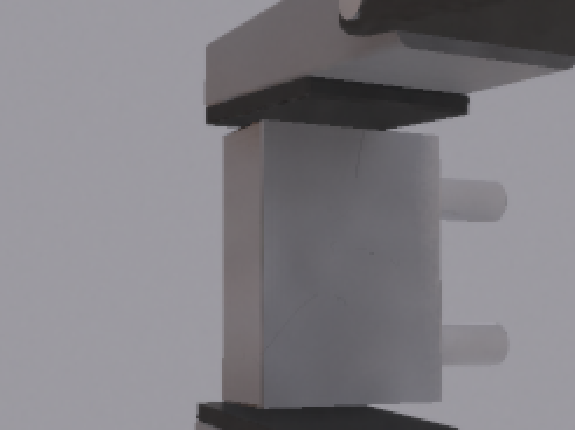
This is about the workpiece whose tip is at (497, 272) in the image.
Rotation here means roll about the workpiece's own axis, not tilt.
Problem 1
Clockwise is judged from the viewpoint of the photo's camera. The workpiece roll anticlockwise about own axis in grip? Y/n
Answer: yes
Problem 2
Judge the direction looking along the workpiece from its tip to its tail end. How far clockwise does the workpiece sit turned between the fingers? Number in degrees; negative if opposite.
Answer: 4
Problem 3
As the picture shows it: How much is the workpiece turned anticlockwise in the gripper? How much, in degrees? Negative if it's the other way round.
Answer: 4
